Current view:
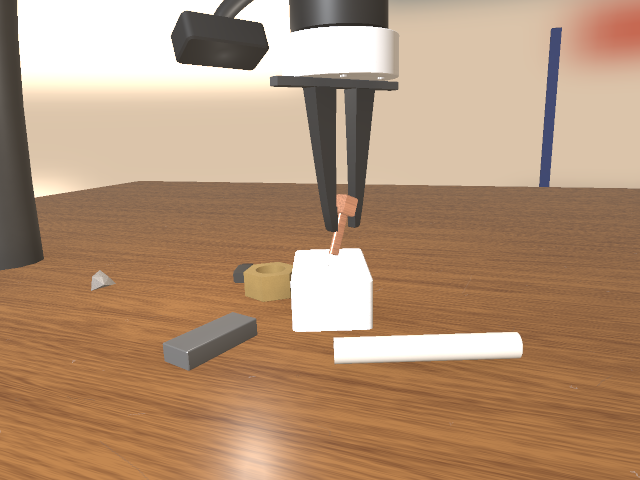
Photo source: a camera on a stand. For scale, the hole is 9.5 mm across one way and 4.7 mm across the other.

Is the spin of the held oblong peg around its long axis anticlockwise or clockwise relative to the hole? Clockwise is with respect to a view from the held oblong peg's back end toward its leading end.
Anticlockwise
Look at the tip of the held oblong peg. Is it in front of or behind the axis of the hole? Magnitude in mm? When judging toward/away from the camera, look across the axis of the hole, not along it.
Hard to tell from this view: somewhere between 4 mm in front and 7 mm behind. I'd look again from closer, or from another side.
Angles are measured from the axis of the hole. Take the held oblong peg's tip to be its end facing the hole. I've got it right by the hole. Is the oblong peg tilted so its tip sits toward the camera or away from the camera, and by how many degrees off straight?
Tip toward the camera, 16°
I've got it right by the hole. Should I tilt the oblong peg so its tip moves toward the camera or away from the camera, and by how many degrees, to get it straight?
Tip away from the camera, 16°
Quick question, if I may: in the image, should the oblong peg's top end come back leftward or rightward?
It should come back 15° leftward.
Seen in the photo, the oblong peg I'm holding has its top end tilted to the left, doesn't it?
No
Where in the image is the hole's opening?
(333, 265)
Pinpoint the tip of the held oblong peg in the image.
(333, 254)
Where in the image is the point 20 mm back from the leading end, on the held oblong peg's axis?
(339, 228)
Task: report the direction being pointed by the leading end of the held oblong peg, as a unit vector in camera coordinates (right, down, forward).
[-0.23, 0.97, -0.04]
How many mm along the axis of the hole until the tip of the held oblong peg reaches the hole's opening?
8 mm
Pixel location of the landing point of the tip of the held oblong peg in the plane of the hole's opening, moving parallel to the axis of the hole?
(333, 265)
